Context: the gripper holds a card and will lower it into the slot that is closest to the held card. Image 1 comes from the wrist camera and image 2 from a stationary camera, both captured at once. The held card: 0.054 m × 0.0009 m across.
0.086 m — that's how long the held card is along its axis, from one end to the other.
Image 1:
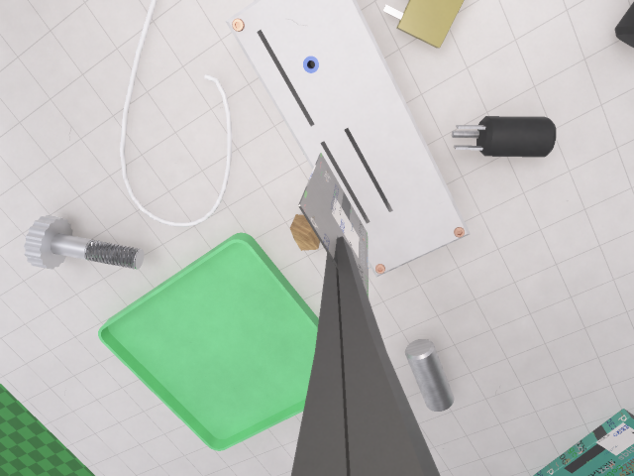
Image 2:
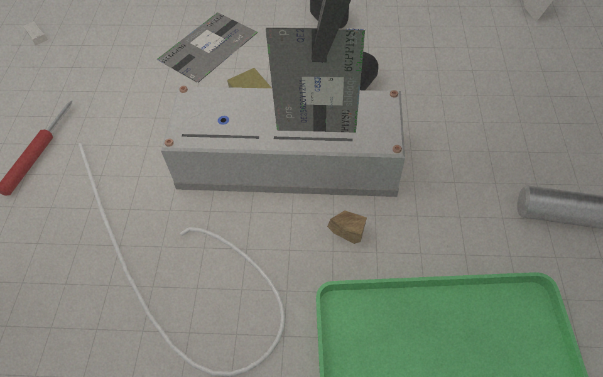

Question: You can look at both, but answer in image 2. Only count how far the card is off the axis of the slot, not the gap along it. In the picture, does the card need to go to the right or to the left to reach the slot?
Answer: It needs to go to the left.
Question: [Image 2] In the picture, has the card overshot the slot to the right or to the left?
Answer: It has overshot to the right.
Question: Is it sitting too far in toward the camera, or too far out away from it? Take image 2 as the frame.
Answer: Too far in toward the camera
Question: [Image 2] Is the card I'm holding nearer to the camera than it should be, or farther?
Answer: It's nearer than it should be.
